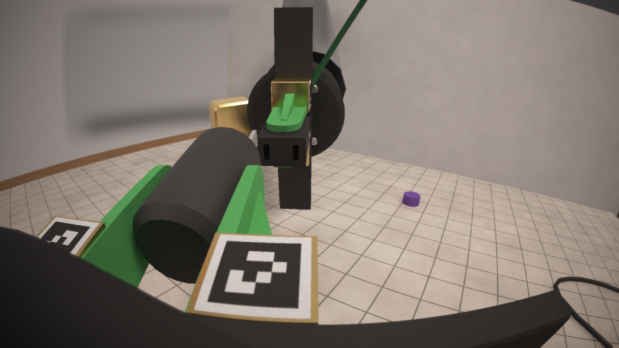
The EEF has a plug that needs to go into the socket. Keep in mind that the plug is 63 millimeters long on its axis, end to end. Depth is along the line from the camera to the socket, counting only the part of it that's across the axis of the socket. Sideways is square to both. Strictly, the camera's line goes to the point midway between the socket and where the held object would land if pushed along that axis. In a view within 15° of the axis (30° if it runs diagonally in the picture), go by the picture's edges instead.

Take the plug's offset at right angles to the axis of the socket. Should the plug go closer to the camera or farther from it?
Farther
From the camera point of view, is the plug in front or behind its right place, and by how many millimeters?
In front, 2.2 mm
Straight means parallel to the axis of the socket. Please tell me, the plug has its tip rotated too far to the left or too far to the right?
Too far to the left.
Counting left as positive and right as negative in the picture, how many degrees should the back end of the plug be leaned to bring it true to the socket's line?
3°
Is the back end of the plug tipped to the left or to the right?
right
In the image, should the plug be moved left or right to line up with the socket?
Right
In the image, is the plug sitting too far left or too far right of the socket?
Left
